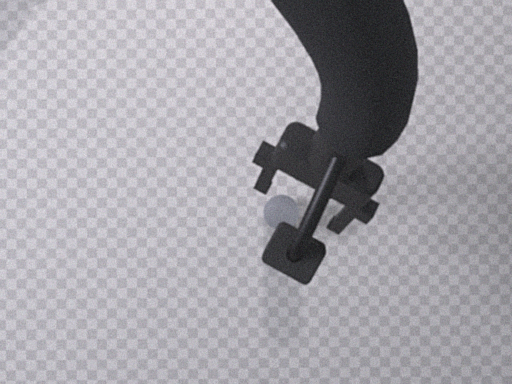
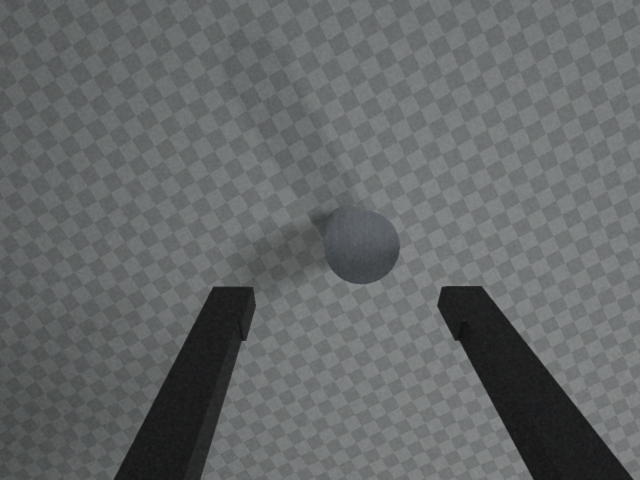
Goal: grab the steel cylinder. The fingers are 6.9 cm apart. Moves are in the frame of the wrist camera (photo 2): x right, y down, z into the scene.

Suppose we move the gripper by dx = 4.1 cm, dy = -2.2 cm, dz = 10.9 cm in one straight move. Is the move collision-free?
No

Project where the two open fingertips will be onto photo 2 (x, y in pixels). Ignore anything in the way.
[341, 238] and [433, 238]

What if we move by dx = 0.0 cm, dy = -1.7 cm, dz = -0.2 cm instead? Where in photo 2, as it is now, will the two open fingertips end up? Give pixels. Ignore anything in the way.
[253, 252] and [441, 252]

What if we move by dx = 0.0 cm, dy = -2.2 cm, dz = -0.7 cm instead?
[250, 236] and [447, 236]

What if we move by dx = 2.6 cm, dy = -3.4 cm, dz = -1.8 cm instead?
[325, 200] and [545, 200]

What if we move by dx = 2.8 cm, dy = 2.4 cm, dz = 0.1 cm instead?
[330, 359] and [513, 359]
